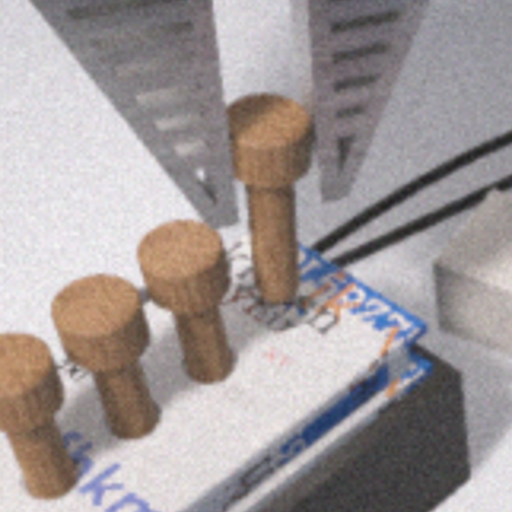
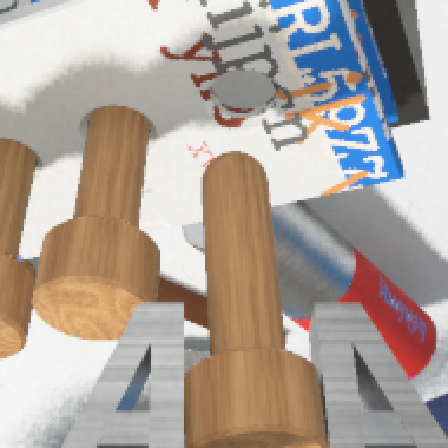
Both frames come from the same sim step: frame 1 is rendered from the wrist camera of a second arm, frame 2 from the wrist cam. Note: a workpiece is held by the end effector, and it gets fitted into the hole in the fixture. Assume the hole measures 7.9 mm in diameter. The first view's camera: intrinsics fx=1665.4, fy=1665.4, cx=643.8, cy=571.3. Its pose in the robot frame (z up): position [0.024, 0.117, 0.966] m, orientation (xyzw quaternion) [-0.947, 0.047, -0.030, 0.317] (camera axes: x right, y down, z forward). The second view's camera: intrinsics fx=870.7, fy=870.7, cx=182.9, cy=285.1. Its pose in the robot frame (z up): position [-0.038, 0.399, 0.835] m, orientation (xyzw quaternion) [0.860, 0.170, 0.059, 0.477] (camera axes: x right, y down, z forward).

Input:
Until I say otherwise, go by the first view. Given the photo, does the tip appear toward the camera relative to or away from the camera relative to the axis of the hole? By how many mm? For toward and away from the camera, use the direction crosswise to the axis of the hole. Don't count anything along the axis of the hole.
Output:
3.3 mm toward
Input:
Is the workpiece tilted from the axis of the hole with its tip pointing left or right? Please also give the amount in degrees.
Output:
5° left
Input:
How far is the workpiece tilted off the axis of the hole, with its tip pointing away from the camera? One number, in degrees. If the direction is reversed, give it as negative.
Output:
0
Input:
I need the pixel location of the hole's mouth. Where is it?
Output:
(282, 311)
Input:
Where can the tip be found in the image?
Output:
(278, 297)
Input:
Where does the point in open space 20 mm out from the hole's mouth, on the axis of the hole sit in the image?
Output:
(264, 222)
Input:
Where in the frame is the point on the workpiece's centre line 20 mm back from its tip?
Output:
(271, 202)
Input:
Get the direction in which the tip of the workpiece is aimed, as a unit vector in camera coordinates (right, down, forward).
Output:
[-0.11, 0.62, 0.77]
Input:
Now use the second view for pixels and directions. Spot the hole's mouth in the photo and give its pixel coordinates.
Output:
(243, 99)
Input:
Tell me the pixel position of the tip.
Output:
(232, 159)
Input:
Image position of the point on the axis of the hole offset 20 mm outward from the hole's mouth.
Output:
(238, 239)
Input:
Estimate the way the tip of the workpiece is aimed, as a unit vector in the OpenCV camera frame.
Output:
[-0.03, -0.85, 0.53]
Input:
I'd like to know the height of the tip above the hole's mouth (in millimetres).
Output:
6.4
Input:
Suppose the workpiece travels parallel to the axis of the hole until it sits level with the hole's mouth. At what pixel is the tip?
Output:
(234, 118)
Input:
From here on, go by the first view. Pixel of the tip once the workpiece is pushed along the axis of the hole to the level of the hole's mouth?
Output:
(283, 324)
